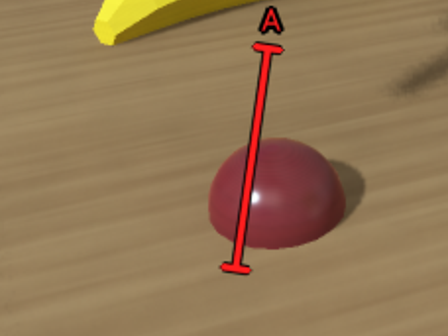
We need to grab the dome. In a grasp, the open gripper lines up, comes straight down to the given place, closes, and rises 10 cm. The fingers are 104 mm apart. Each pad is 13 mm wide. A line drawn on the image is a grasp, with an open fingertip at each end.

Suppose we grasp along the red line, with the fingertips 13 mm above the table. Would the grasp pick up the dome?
No
